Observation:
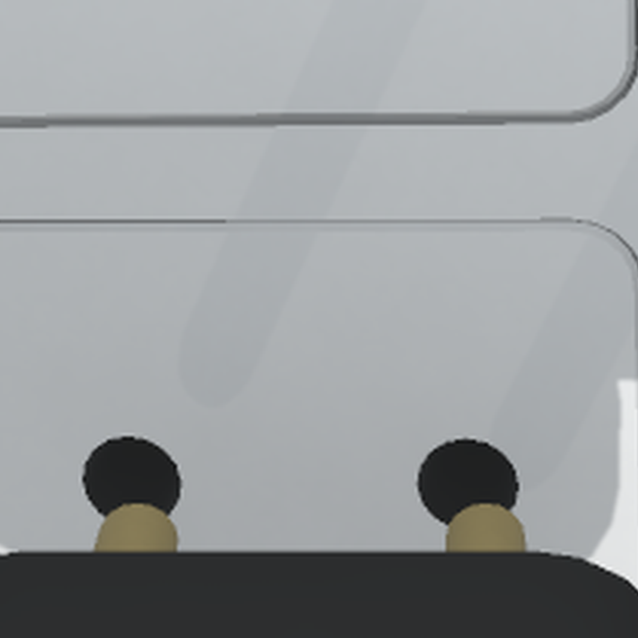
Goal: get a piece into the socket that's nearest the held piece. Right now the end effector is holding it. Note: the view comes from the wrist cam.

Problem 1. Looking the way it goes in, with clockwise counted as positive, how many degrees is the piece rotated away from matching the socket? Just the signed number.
+2
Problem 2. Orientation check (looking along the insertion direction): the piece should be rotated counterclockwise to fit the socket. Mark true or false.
True
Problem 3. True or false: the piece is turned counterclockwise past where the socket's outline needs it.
False
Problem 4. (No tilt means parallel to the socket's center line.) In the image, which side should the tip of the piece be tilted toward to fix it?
Right
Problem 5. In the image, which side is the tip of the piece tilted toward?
Left
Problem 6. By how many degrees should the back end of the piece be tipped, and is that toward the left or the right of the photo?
5°, toward the left.
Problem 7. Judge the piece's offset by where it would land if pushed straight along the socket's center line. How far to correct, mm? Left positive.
1.6 mm
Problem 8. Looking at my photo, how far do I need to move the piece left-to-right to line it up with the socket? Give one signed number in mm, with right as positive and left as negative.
-1.6 mm
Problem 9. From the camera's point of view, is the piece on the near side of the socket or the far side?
The far side.
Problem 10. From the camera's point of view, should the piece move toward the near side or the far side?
Toward the near side.
